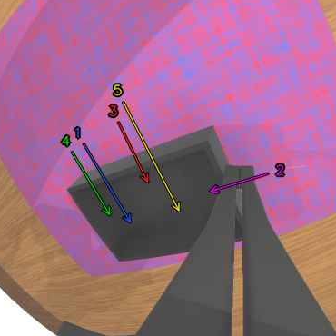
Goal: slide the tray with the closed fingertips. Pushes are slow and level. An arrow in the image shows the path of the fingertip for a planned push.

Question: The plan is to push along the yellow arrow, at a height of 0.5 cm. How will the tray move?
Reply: It slides, and turns clockwise by about 30° (seen from above).
